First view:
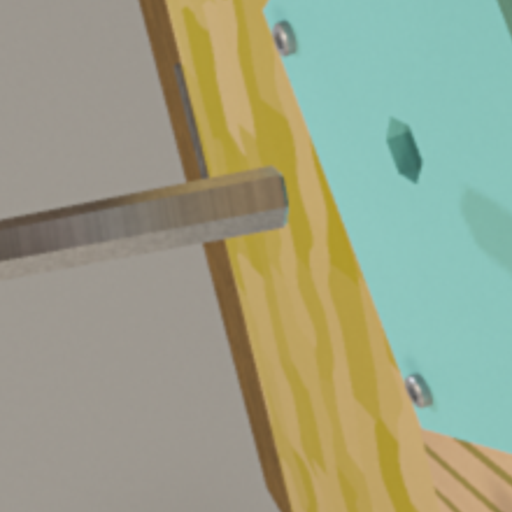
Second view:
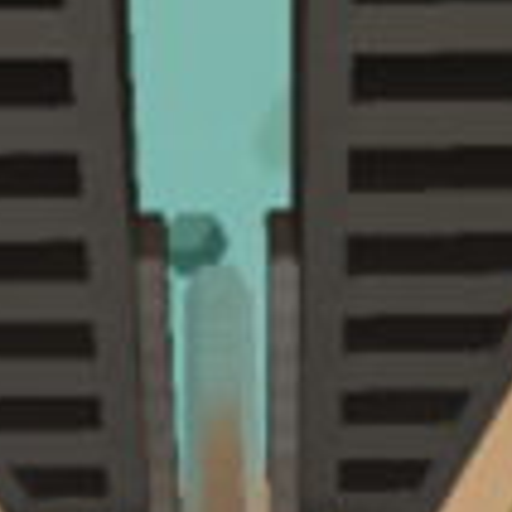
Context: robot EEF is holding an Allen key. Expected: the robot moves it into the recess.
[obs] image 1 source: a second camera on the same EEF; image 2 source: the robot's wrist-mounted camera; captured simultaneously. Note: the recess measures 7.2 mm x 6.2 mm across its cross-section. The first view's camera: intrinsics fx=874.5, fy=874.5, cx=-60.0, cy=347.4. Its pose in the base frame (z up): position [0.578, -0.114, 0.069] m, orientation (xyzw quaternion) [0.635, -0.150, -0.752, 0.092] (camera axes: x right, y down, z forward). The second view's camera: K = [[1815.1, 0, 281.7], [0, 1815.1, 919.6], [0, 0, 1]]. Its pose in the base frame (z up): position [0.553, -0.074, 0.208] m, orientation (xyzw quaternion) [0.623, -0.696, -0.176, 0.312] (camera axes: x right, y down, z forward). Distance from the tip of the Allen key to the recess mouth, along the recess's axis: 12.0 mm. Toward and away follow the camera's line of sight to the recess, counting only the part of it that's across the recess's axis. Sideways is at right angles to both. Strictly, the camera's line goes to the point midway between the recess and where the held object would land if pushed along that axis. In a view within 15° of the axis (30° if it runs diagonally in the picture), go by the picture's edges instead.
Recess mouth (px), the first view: [403, 150]
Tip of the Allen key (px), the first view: [281, 195]
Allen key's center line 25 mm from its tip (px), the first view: [32, 244]
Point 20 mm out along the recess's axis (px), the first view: [202, 225]
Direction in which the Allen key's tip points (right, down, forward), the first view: [0.97, -0.17, -0.18]
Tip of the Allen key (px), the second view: [217, 292]
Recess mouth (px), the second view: [194, 245]
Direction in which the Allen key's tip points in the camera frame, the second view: [-0.04, -0.66, 0.75]
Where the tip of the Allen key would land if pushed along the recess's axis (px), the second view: [194, 246]
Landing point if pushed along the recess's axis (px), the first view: [403, 150]

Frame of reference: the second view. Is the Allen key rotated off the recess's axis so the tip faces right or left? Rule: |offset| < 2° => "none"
Right

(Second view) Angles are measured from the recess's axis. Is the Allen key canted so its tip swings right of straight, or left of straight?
Right

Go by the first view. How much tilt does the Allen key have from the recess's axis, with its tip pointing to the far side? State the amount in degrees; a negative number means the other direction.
-2.4

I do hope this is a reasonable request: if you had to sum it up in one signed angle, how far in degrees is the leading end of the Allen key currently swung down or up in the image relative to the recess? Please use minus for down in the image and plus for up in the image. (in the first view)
-10.0°

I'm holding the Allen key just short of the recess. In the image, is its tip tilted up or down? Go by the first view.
Down
